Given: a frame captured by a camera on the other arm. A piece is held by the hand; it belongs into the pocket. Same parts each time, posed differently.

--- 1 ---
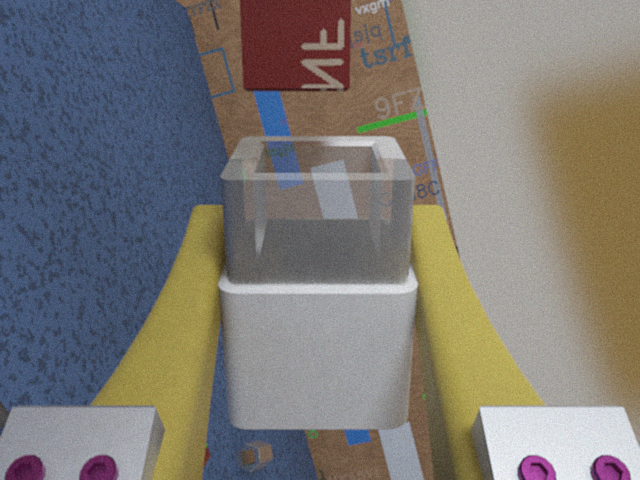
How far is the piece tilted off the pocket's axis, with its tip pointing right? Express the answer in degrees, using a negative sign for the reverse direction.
0

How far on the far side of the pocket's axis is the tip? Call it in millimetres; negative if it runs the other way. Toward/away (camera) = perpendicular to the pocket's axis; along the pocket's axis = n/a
-0.1

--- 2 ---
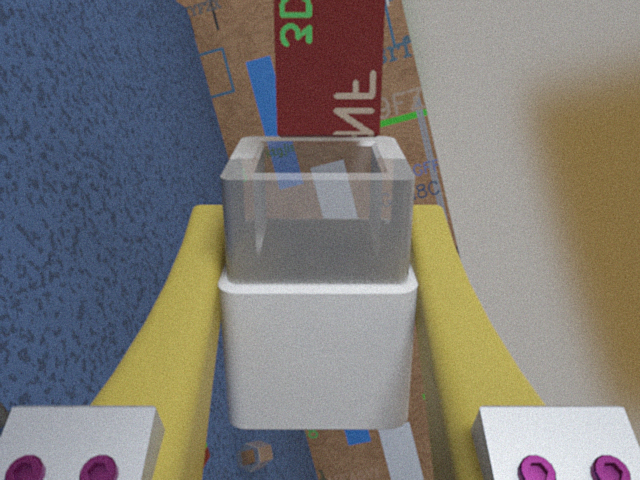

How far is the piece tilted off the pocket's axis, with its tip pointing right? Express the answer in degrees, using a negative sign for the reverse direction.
0

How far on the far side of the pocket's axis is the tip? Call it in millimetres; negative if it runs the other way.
0.5

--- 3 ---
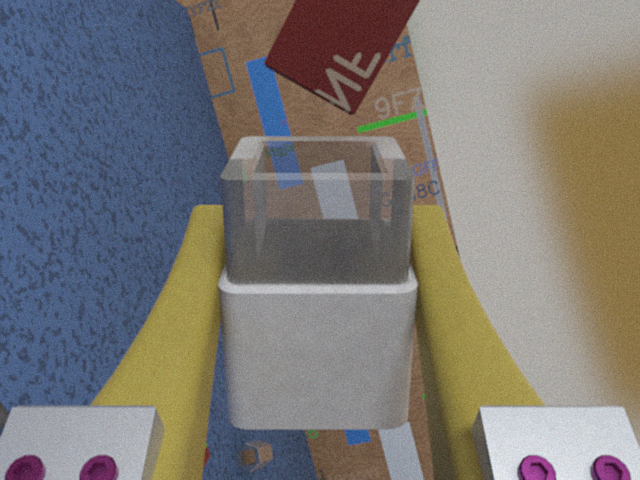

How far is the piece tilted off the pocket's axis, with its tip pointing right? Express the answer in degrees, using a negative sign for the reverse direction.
-29

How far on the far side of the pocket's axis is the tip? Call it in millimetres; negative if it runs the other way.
2.5

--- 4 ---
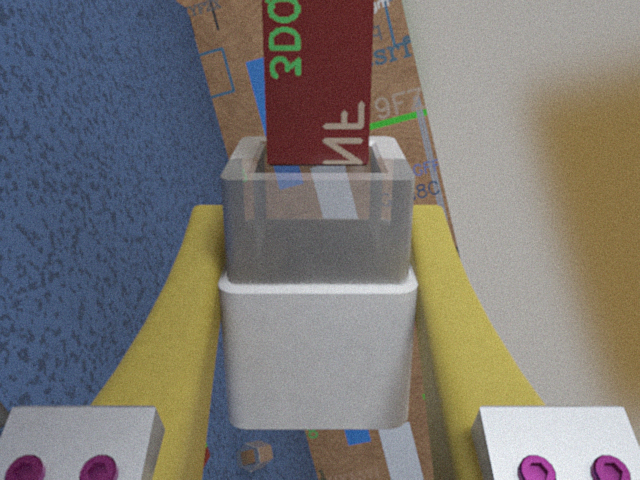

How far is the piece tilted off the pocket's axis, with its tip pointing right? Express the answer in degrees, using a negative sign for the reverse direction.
0

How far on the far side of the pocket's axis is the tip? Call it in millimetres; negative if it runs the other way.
0.0

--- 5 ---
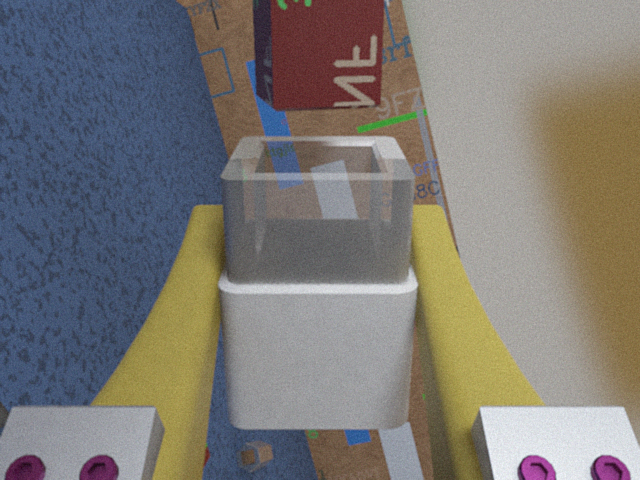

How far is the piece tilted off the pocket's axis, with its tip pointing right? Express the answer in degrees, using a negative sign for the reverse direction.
0

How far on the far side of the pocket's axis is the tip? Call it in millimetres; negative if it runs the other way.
-4.8

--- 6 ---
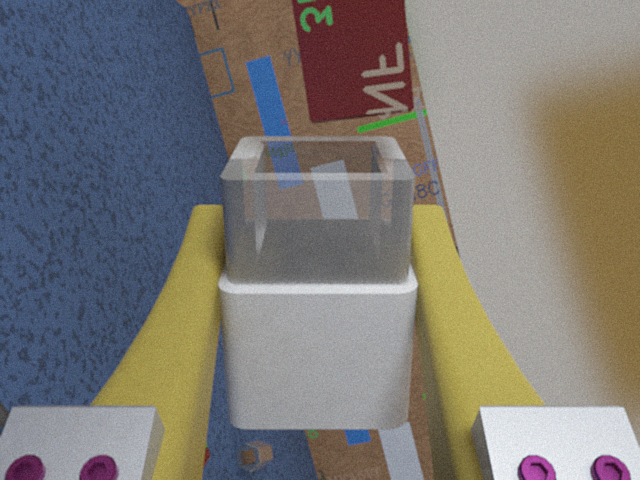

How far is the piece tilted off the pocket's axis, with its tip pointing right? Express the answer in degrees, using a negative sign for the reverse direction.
9

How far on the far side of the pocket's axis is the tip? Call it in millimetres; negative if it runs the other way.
0.4

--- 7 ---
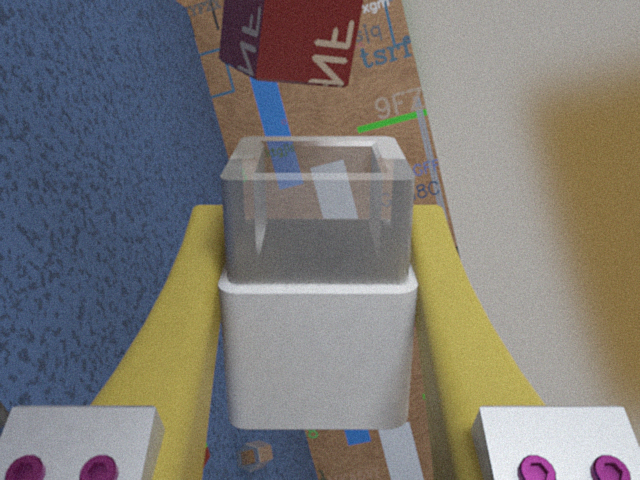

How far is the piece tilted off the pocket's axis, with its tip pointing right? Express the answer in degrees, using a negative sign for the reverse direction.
-9

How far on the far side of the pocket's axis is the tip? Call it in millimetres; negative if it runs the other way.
1.0

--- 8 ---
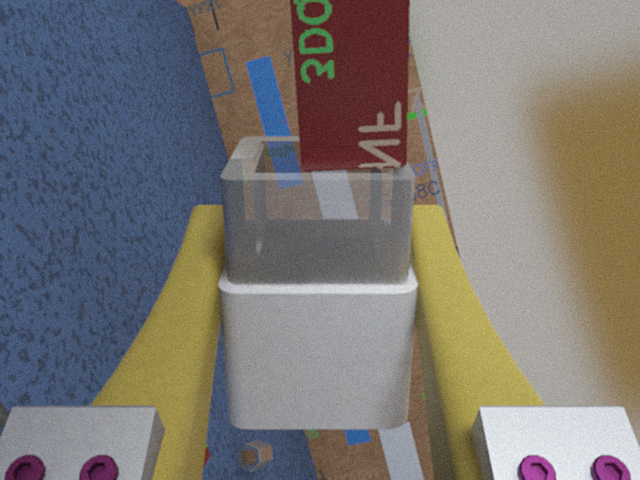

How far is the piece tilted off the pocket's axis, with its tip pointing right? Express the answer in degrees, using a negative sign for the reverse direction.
3

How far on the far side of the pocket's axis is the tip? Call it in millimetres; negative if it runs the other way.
-3.4
